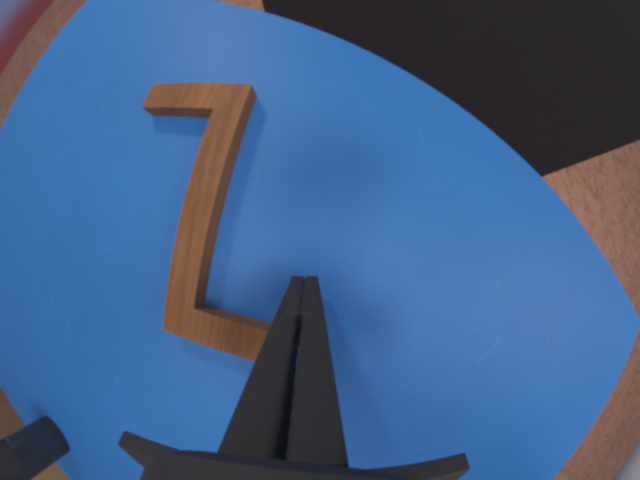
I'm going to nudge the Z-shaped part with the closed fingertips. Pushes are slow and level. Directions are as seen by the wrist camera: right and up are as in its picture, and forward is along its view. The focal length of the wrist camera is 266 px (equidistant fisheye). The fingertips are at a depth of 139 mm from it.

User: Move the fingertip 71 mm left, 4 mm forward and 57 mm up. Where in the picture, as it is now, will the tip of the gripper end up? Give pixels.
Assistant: (188, 189)

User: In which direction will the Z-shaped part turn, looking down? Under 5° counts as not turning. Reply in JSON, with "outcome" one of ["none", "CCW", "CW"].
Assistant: {"outcome": "none"}
